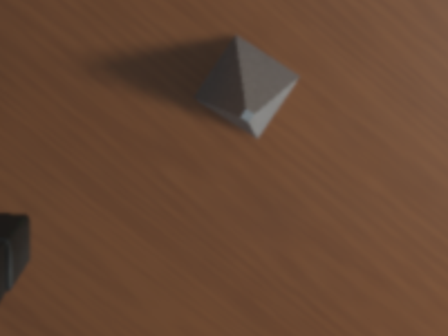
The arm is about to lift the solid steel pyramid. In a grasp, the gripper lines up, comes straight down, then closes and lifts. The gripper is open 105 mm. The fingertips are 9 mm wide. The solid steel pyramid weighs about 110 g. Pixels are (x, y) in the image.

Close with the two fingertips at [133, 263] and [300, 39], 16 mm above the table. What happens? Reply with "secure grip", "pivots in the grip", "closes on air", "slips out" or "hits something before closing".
secure grip
